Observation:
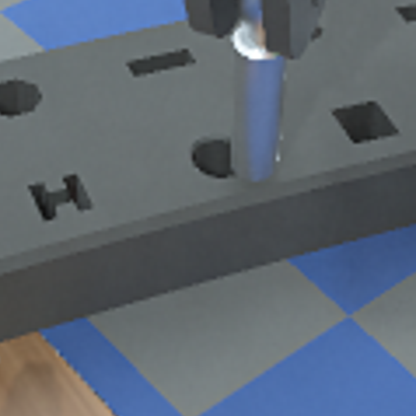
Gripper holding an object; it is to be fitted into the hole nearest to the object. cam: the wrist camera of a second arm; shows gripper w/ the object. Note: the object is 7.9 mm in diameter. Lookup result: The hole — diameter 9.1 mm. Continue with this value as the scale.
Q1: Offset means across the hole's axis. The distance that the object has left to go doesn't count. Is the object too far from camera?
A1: No
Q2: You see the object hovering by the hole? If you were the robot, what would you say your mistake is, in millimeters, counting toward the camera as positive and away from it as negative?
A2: +2 mm
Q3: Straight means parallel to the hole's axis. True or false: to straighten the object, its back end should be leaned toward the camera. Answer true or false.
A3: false
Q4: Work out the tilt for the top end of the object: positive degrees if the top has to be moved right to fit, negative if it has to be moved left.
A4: +3°
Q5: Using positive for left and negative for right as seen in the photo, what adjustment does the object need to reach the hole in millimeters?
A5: +6 mm
